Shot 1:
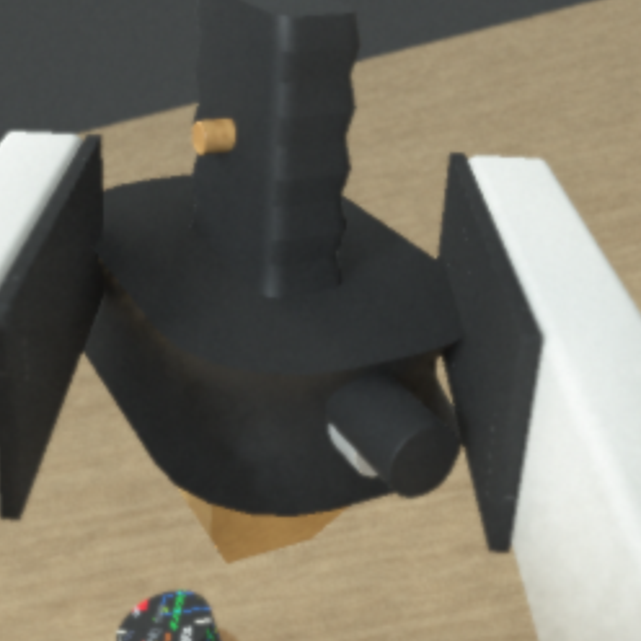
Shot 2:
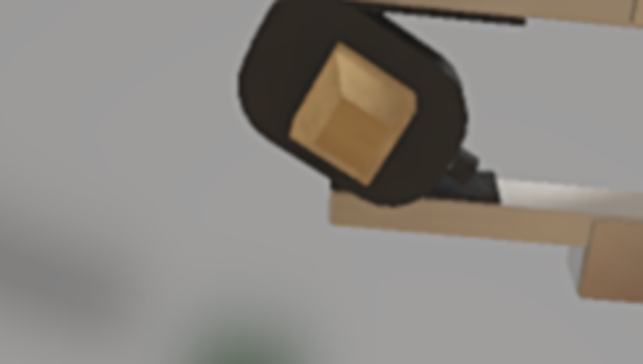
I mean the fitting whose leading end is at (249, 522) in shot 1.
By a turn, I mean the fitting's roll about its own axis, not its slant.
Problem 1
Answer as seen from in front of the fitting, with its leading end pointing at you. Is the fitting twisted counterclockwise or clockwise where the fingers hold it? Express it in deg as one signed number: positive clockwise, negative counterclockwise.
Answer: 28

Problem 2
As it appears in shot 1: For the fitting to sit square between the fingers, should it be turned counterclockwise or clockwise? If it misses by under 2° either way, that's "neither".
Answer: Clockwise
